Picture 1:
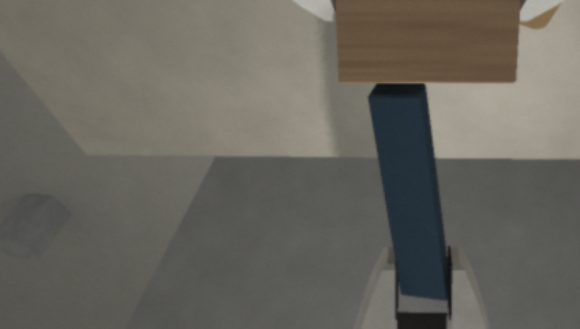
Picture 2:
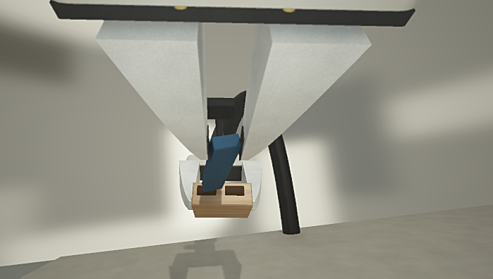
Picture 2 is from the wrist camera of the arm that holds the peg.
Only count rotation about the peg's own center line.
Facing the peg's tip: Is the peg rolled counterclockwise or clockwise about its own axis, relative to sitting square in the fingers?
clockwise
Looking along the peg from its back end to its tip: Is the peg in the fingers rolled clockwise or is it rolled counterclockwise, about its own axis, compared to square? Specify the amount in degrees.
13.7° counterclockwise
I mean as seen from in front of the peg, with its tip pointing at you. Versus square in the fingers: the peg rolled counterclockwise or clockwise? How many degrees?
13.7° clockwise
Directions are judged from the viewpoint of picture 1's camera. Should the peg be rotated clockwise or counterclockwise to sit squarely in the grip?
counterclockwise
